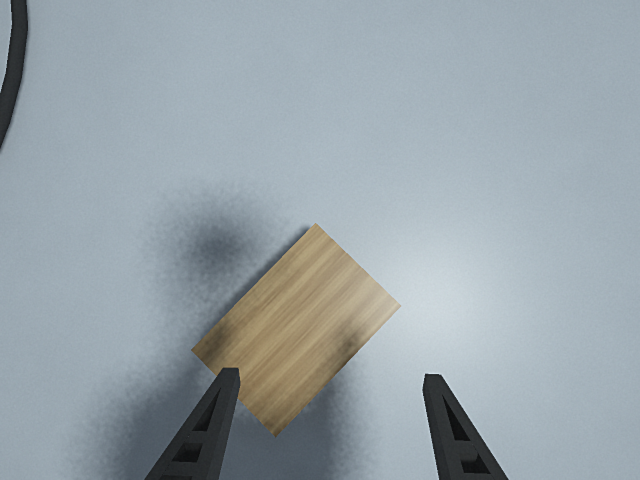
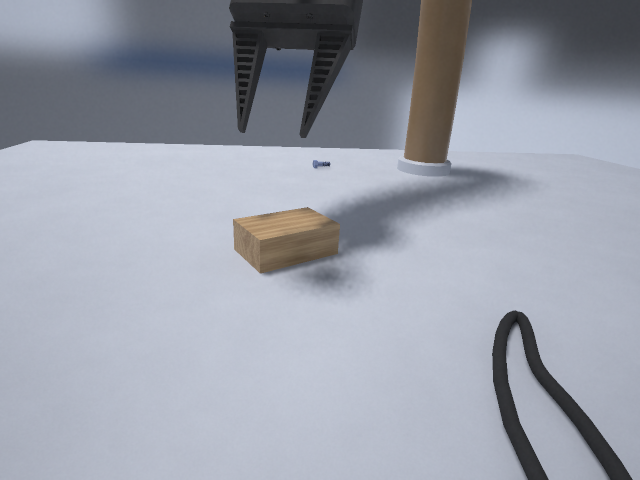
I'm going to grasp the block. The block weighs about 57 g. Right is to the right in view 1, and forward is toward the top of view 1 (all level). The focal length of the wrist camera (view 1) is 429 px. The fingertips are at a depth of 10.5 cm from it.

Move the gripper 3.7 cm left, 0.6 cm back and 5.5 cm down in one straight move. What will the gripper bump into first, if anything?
Nothing

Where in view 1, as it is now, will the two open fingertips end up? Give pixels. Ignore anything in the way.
(173, 357) and (293, 361)

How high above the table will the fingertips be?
4.0 cm
